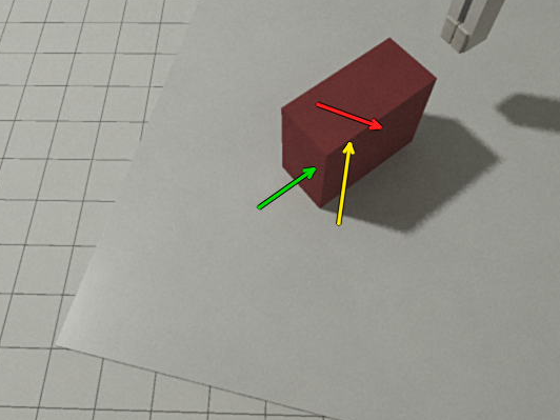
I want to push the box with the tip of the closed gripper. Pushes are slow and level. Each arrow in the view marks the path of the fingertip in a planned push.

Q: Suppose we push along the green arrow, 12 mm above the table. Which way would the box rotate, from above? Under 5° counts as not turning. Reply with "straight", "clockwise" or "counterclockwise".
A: straight
